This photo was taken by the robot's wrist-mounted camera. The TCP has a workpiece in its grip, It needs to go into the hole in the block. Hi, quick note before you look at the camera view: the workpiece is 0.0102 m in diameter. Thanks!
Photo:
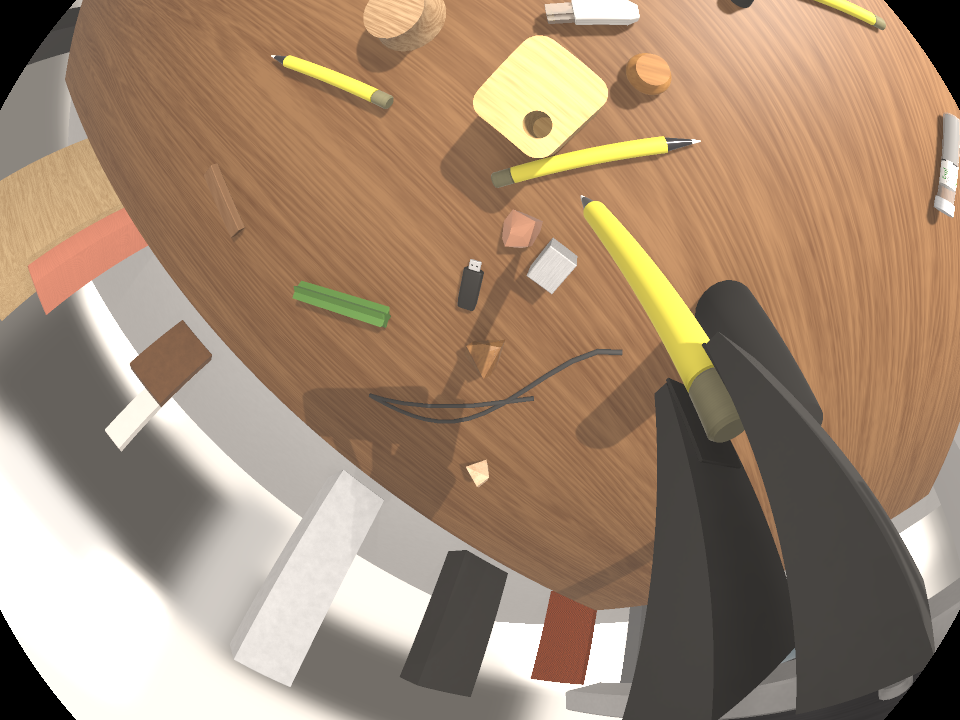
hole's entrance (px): [537, 124]
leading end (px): [581, 196]
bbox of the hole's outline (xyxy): [522, 110, 552, 138]
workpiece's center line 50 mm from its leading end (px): [616, 239]
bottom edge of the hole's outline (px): [536, 138]
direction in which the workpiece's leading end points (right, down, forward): [0.00, -0.71, 0.71]
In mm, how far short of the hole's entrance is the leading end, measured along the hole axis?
Unclear from nearly end-on: roughly 0 to 7 mm. A look from the side would settle it.
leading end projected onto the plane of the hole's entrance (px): [581, 195]
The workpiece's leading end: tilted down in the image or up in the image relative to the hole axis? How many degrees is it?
up, 7.7°
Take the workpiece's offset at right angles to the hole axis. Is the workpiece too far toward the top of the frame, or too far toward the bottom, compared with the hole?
Too far toward the bottom
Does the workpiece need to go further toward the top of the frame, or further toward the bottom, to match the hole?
Further toward the top
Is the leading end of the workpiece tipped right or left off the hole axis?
left
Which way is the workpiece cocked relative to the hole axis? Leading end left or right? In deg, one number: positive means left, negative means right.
15.5
